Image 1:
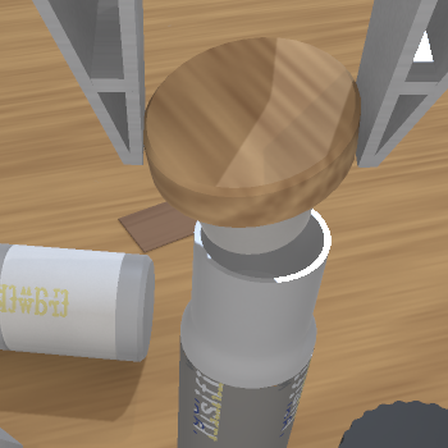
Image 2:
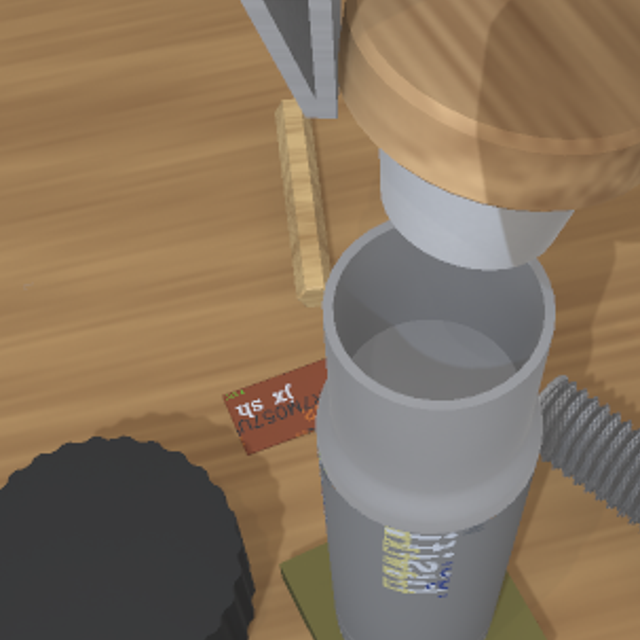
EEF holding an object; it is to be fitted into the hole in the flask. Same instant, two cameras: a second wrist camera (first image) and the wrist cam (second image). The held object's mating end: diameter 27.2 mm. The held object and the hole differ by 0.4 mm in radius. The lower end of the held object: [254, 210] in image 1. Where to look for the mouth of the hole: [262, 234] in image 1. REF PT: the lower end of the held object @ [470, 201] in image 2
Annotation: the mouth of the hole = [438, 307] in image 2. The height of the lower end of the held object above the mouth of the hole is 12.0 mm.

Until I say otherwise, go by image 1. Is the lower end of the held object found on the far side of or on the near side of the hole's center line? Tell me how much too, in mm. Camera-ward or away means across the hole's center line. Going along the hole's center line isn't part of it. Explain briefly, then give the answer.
Image 1: leading end at [254, 210], hole at [262, 234]
Image 2: leading end at [470, 201], hole at [438, 307]
Let g be the gap along the axis, d the offset away from image 1's camera, and s the offset to the right in image 1
s ≈ -2.3 mm
In image 1 it looks 4.6 mm out along the axis: 0.78 g + 0.63 d + 0.01 s = 4.6
In image 2 it looks 12.9 mm out along the axis: 0.58 g - 0.82 d + 0.06 s = 12.9
Solving: g = 11.9 mm, d = -7.5 mm
=> 7.5 mm to the near side

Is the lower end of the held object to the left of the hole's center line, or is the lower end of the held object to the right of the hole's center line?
Left

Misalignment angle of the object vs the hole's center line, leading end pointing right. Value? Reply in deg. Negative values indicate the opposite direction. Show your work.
Leading end at [254, 210]
20 mm back along its center line: [249, 128]
If it were straight, that would be at [267, 116]
The difference has a component of 15.8 px left
At about 5.58 px/mm, that's 15.8 / 5.58 = 2.8 mm
Its upper end leans asin(2.8 / 20) = 8° that way, so its leading end points right
=> +8

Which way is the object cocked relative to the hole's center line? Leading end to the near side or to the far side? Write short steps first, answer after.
Leading end at [254, 210]
20 mm back along its center line: [249, 128]
If it were straight, that would be at [267, 116]
The difference has a component of 11.1 px to the near side
At about 3.23 px/mm, that's 11.1 / 3.23 = 3.4 mm
Its upper end leans asin(3.4 / 20) = 10° that way, so its leading end points to the far side
=> Far side
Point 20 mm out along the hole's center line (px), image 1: [274, 153]
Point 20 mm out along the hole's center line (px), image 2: [447, 203]
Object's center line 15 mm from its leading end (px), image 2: [502, 96]
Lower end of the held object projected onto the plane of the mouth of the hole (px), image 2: [463, 262]
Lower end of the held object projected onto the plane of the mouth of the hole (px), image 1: [248, 256]
